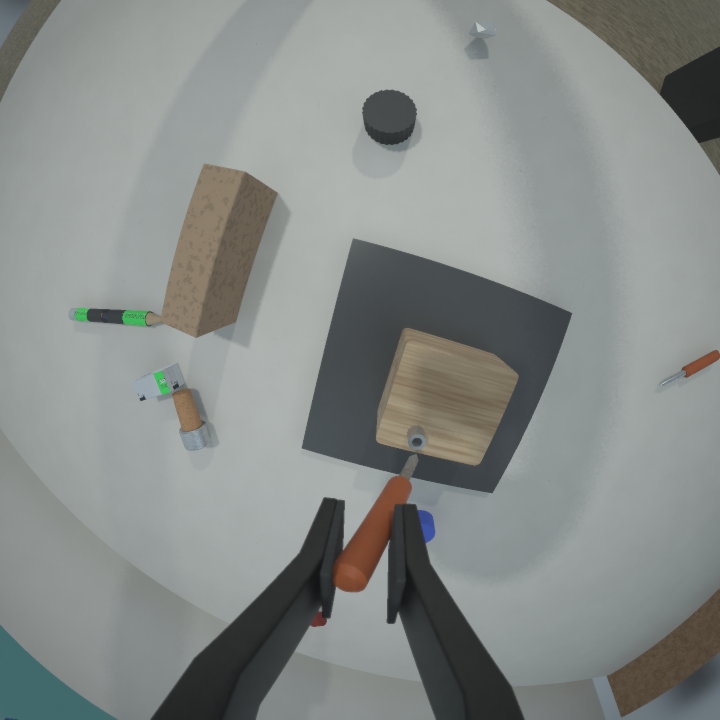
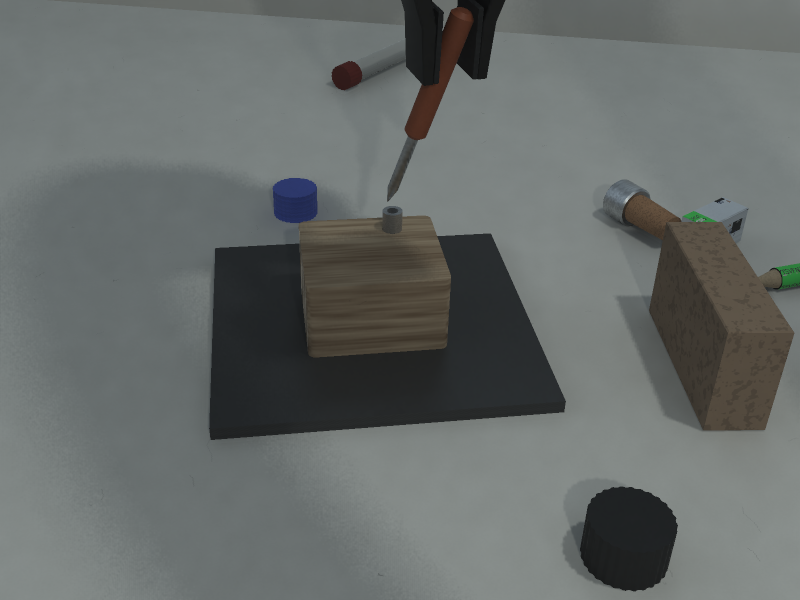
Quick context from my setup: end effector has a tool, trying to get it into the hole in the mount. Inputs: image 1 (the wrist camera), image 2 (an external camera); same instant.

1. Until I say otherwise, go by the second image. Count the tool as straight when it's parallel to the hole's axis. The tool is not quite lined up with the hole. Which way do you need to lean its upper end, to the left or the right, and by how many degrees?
To the left, 18.2°
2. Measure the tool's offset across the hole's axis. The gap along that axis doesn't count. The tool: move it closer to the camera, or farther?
Closer
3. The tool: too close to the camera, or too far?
Too far
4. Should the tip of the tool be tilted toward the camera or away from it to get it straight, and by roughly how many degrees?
Toward the camera, 4.2°
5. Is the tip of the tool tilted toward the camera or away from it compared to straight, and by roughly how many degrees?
Away from the camera, 4.2°
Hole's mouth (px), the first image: (417, 442)
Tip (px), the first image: (415, 454)
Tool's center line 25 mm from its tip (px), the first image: (406, 474)
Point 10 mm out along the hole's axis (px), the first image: (418, 452)
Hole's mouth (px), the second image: (392, 210)
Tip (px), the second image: (387, 201)
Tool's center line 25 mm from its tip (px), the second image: (405, 157)
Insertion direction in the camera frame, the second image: [-0.02, 0.84, 0.55]
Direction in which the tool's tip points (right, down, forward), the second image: [-0.33, 0.75, 0.58]
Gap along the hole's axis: 2 mm
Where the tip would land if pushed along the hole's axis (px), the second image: (387, 204)
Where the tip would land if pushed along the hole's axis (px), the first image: (415, 453)
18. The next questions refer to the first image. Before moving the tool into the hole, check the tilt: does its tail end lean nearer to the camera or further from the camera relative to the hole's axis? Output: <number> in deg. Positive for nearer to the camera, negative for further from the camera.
13.9
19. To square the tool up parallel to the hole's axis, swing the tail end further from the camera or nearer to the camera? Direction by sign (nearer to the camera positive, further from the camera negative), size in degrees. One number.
-13.9
